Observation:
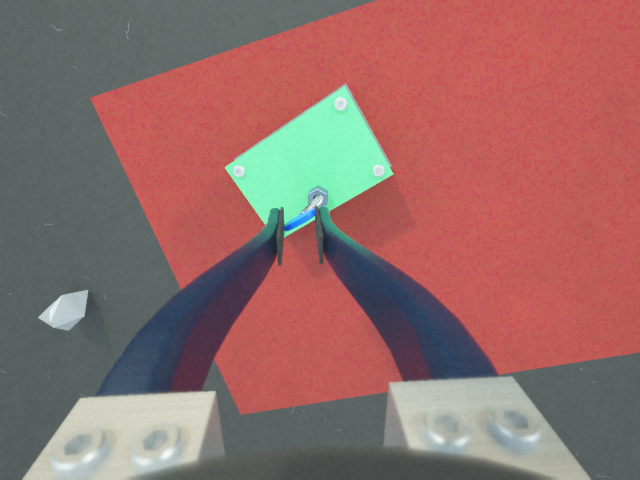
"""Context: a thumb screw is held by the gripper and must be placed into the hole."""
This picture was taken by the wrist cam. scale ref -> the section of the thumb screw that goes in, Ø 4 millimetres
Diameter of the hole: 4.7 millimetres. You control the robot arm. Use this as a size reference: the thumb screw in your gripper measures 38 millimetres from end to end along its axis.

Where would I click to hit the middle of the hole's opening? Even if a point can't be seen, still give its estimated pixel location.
(317, 199)
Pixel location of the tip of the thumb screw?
(319, 198)
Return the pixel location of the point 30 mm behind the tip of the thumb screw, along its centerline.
(301, 217)
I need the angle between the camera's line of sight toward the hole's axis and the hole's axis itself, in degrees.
16°
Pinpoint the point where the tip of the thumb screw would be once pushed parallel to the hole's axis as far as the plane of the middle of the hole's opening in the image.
(319, 198)
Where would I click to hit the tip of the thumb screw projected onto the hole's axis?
(317, 200)
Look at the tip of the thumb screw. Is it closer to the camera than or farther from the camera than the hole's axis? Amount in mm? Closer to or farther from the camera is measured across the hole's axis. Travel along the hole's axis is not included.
Closer, 0.8 mm
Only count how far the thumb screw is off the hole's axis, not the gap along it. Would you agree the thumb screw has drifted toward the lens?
Yes
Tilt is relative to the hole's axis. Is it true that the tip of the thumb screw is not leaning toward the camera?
No
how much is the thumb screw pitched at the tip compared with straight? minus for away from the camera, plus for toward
+3°
